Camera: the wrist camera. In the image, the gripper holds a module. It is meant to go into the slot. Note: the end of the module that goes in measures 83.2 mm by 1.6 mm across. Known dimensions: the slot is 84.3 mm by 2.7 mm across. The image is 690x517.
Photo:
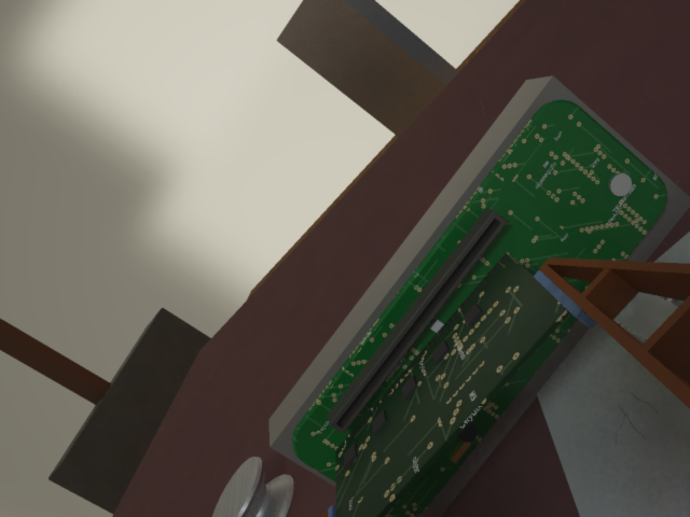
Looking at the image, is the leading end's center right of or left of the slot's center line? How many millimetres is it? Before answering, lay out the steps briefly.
Leading end at x=419, y=356, slot at x=417, y=325
Gap along the axis ≈ 10.5 mm
Pushed straight in, it lands at x=411, y=344
Its miss has a component of 5.5 px left
Scale that way ≈ 3.02 px/mm
Offset = 5.5 / 3.02 = 1.8 mm
So: Left, 1.8 mm
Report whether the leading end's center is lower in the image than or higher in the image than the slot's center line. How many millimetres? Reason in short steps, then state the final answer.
Leading end at x=419, y=356, slot at x=417, y=325
Gap along the axis ≈ 10.5 mm
Pushed straight in, it lands at x=411, y=344
Its miss has a component of 18.8 px down in the image
Scale that way ≈ 2.94 px/mm
Offset = 18.8 / 2.94 = 6.4 mm
So: Lower, 6.4 mm
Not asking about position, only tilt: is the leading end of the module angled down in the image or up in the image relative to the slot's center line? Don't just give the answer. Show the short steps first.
Leading end at x=419, y=356
30 mm back along its center line: x=434, y=405
If it were straight, that would be at x=449, y=399
The difference has a component of 6.0 px down in the image
At about 3.57 px/mm, that's 6.0 / 3.57 = 1.7 mm
Its back end leans asin(1.7 / 30) = 3° that way, so its leading end points up in the image
So: Up
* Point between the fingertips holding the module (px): x=434, y=401
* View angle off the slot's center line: 24°
